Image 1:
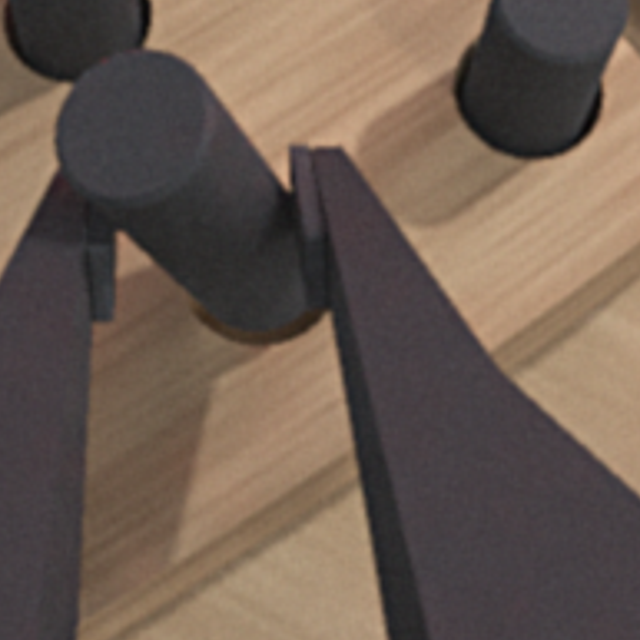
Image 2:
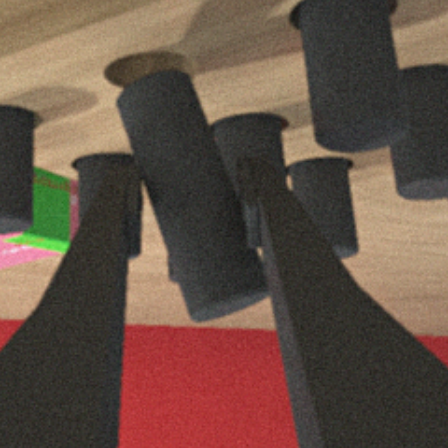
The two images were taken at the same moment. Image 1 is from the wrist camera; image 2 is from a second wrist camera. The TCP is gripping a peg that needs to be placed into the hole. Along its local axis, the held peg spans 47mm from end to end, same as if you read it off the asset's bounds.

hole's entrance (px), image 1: [260, 268]
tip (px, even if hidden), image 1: [261, 268]
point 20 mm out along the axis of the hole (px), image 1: [262, 211]
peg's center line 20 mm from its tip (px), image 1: [213, 215]
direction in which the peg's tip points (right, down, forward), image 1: [0.32, 0.44, 0.84]
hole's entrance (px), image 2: [151, 72]
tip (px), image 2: [152, 88]
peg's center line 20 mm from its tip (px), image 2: [184, 175]
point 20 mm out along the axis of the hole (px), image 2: [156, 163]
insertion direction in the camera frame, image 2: [-0.05, -0.91, 0.41]
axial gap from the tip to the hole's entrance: 0.4 cm
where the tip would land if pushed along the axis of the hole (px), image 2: [151, 69]
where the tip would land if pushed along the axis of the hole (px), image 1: [261, 278]
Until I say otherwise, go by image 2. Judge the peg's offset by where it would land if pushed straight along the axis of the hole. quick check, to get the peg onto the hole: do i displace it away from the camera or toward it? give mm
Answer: away from the camera, 1 mm
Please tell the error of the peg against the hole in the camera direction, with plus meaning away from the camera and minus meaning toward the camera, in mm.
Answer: -1 mm
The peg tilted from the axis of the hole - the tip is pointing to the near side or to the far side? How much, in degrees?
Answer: 0°
